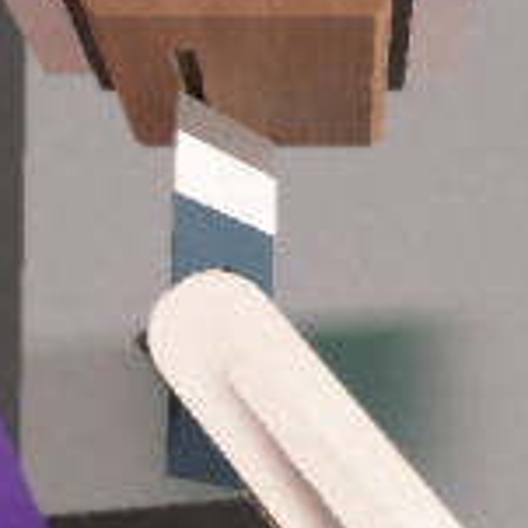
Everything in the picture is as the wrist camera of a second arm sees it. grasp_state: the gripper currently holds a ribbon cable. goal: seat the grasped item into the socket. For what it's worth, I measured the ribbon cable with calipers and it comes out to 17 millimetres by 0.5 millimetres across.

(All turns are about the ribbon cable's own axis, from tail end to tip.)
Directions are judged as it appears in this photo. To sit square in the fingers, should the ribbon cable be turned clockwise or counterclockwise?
Clockwise
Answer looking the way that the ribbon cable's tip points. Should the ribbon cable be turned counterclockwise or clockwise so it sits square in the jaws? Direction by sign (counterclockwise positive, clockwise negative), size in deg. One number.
-29.8
